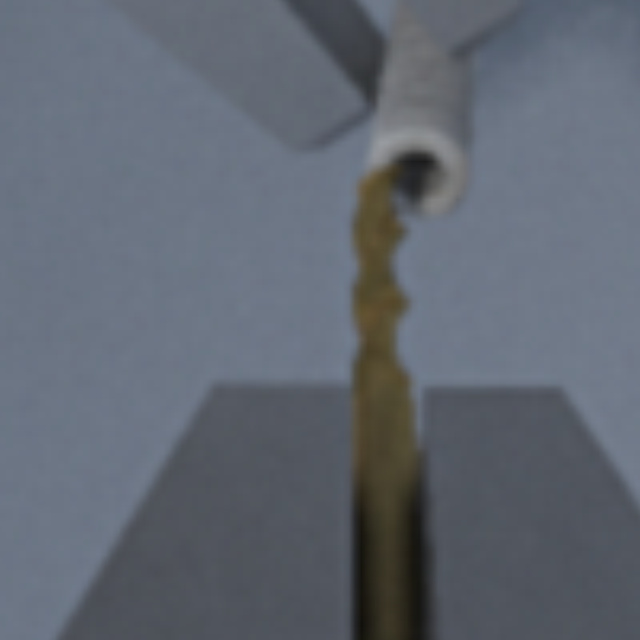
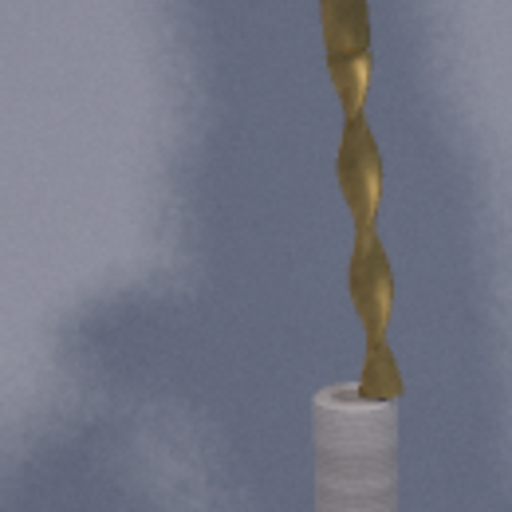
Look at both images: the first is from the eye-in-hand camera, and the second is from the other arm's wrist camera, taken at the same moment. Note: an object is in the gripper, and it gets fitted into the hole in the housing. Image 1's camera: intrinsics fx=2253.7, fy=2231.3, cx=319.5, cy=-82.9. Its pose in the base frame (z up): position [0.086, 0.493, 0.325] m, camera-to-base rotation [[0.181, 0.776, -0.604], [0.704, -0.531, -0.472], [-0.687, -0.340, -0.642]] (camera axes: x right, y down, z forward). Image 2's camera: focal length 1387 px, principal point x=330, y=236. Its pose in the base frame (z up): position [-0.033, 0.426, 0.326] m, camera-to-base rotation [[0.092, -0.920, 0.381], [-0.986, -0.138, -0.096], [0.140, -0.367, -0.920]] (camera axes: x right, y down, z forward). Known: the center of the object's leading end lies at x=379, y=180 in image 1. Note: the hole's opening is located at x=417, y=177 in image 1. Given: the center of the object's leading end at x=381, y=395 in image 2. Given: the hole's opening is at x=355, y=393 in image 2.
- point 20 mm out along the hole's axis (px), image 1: x=398, y=324
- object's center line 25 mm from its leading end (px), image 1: x=382, y=358
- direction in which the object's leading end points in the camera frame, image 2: [0.10, 0.98, 0.16]
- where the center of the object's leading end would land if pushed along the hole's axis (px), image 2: x=381, y=399
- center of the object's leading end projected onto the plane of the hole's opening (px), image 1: x=379, y=177
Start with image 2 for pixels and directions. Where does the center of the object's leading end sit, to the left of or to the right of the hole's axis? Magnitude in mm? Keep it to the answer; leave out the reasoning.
2.3 mm right
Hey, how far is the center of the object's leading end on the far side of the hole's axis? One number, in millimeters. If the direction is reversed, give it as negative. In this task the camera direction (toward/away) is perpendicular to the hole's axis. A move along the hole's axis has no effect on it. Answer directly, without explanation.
-1.6
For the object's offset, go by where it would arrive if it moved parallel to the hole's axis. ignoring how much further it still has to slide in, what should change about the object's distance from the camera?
make it farther
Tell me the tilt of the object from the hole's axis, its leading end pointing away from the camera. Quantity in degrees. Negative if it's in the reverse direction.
-1
